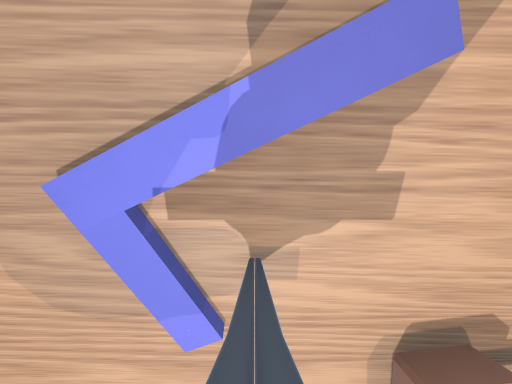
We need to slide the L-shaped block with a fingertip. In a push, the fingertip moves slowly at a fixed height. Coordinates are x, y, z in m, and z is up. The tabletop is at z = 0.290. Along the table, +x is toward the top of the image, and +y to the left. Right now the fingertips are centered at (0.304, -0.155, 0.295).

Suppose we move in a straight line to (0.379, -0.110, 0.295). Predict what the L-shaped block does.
It slides along with almost no turn.
